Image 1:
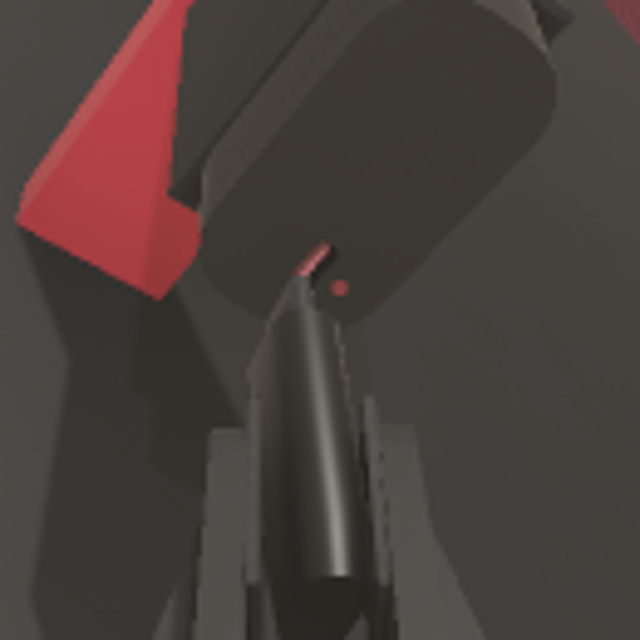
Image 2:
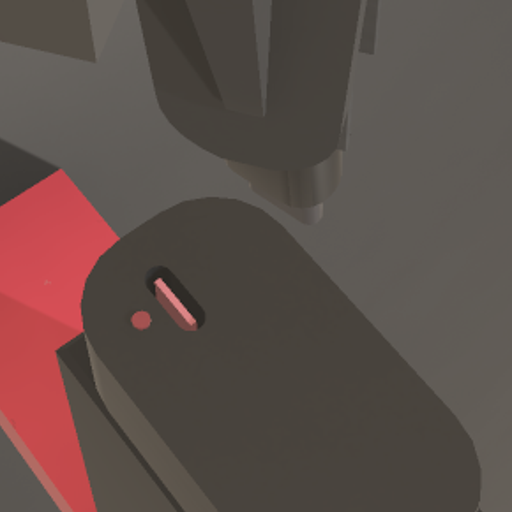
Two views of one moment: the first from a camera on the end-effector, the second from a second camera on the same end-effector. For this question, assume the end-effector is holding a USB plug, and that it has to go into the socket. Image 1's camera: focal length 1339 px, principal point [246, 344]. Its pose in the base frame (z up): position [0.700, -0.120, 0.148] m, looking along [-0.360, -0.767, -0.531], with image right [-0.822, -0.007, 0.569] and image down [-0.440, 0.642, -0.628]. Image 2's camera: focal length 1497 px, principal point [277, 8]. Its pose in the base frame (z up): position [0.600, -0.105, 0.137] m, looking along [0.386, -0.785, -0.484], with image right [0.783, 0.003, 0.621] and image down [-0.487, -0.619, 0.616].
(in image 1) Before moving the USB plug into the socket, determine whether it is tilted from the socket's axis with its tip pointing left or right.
Left
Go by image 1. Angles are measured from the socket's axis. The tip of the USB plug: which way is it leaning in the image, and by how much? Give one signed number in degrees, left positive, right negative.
3°
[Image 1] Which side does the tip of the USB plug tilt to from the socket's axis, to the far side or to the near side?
Near side
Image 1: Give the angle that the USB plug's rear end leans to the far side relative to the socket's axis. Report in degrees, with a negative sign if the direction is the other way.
+3
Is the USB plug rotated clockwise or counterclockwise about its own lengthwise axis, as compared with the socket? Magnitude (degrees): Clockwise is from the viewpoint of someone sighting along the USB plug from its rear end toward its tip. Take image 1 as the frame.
Counterclockwise, 14°
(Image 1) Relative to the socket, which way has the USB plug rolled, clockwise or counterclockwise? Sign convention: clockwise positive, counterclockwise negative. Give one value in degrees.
-14
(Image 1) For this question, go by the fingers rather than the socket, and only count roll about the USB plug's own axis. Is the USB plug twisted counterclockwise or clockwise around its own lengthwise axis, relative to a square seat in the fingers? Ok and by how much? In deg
Clockwise, 22°
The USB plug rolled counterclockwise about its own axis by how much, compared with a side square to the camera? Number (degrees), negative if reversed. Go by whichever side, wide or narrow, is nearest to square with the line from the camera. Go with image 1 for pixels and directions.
-27
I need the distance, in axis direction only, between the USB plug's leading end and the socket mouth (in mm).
21 mm
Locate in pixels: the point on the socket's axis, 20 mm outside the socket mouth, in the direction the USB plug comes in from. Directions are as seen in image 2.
[164, 202]
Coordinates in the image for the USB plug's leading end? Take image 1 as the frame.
[287, 303]
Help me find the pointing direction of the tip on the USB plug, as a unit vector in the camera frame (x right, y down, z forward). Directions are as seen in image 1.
[-0.05, -0.67, 0.74]
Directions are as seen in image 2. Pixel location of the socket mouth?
[174, 298]
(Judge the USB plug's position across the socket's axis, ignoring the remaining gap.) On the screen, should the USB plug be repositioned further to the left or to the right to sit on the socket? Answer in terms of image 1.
It should be repositioned further to the right.
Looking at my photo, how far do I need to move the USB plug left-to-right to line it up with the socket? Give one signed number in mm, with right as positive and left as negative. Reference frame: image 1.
+3 mm
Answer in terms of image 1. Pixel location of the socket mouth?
[310, 270]
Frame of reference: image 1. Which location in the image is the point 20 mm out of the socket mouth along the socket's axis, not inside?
[316, 379]
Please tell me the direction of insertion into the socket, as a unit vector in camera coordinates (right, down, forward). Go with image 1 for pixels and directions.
[0.01, -0.64, 0.77]
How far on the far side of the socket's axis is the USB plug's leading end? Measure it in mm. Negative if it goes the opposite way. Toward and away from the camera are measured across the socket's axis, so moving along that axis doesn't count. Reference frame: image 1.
-11
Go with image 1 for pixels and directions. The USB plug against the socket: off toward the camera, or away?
toward the camera
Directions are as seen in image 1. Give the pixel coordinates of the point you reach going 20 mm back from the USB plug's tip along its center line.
[303, 441]
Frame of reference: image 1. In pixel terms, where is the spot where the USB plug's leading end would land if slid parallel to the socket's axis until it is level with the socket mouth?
[284, 193]
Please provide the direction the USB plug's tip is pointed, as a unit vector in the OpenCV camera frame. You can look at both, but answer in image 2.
[0.05, 0.58, 0.81]
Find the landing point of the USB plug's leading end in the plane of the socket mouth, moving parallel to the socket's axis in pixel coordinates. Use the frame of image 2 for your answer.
[284, 298]
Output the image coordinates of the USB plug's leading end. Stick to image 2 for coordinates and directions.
[285, 199]
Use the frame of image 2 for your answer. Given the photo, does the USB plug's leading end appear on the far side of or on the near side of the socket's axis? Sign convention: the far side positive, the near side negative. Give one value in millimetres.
-1
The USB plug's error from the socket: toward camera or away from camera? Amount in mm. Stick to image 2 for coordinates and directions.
Toward camera, 1 mm.
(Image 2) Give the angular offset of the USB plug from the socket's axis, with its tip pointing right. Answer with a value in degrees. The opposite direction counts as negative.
+3
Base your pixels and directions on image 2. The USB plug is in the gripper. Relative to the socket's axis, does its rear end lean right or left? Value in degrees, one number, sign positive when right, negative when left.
-3
